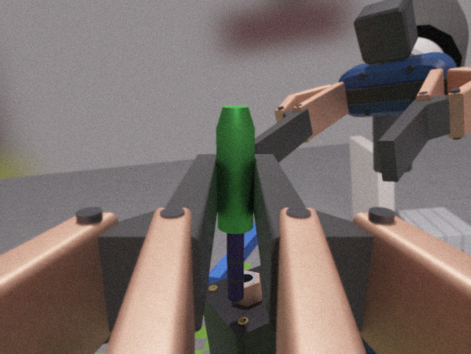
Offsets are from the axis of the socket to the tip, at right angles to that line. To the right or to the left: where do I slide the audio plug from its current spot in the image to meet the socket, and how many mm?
To the right, 5 mm
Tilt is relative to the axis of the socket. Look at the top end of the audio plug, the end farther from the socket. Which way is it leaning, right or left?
Right
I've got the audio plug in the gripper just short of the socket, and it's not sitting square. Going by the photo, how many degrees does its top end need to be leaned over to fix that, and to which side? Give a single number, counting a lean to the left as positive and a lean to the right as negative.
7°
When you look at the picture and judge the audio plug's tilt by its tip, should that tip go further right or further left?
The tip should go further right.
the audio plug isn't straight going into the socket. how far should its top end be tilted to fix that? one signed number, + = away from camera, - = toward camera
+4°
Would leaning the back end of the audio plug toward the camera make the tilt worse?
Yes
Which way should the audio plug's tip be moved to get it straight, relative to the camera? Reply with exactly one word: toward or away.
toward
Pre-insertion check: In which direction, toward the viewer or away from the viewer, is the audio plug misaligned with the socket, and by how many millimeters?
Toward the viewer, 15 mm
